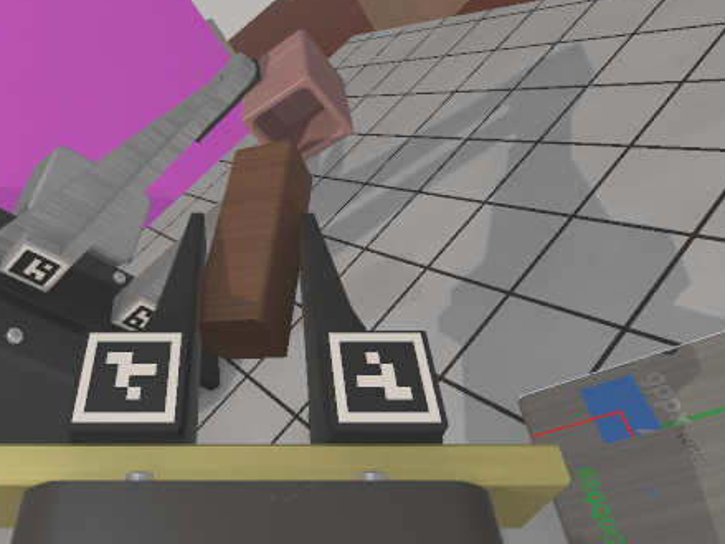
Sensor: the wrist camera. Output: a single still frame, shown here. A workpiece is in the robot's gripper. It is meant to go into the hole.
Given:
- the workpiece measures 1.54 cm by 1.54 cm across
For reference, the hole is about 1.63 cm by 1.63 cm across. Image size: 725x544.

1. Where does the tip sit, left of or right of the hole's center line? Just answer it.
left
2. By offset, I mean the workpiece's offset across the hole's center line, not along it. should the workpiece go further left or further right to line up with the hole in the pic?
further right
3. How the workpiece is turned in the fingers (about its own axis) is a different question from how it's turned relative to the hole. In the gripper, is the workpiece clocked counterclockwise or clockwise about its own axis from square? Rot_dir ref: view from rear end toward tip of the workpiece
counterclockwise
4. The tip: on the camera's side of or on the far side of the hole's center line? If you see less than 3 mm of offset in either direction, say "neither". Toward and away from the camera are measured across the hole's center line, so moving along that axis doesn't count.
far side
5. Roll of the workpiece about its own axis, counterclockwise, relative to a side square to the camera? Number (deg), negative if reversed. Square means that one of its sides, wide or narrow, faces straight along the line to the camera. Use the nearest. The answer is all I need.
30
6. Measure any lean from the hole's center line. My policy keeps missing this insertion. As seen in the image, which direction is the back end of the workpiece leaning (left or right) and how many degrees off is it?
Left, 11 degrees
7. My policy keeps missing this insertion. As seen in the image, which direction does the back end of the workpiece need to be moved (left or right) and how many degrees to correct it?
Right, 11 degrees
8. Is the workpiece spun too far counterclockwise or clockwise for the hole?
Clockwise
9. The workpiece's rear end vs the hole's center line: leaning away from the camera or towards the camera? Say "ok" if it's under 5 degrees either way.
away
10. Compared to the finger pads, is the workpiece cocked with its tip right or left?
right
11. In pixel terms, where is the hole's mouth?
(298, 127)
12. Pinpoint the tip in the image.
(274, 166)
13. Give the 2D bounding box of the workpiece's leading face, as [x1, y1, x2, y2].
[232, 138, 314, 191]
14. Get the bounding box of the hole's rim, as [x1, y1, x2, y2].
[252, 87, 343, 162]
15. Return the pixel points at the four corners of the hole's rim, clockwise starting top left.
(252, 123), (306, 87), (343, 131), (290, 162)
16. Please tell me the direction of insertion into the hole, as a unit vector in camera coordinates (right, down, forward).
[0.00, -0.70, 0.71]
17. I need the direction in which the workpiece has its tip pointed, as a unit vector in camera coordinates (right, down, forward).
[0.18, -0.78, 0.61]
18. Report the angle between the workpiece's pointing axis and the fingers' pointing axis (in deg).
12
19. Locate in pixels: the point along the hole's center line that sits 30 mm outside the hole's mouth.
(306, 210)
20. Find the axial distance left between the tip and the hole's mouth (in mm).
10.0
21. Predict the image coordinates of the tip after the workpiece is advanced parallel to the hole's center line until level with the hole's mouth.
(273, 141)
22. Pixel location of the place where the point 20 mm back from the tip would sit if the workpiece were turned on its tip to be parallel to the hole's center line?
(277, 225)
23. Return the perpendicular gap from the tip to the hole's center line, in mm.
7.6
